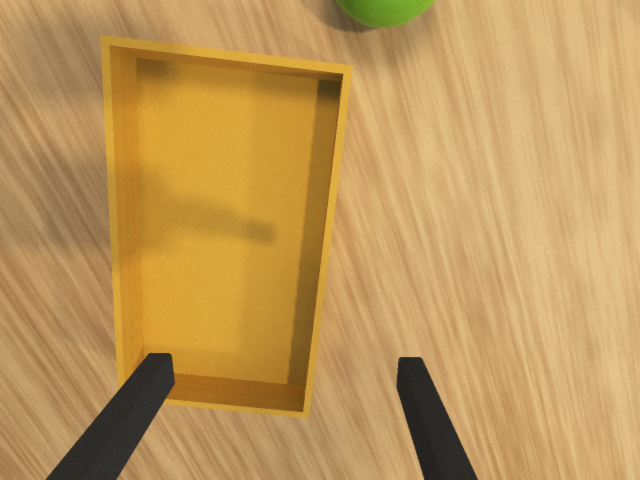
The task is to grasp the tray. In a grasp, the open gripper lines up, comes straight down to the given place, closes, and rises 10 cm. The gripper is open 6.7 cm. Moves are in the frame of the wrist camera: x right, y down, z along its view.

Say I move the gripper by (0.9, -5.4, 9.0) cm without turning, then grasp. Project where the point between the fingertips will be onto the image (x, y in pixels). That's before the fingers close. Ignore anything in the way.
(318, 213)

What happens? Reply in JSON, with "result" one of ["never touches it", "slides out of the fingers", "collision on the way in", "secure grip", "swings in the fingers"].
{"result": "secure grip"}

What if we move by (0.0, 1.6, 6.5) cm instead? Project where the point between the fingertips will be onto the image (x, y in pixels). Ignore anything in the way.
(298, 351)

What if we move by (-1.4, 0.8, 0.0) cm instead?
(240, 394)

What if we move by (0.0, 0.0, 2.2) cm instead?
(291, 345)

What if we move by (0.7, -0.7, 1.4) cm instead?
(309, 332)

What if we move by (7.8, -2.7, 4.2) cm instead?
(479, 267)

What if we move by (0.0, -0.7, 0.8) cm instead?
(288, 337)

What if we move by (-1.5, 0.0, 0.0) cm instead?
(237, 367)

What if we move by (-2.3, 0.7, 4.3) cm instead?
(241, 348)
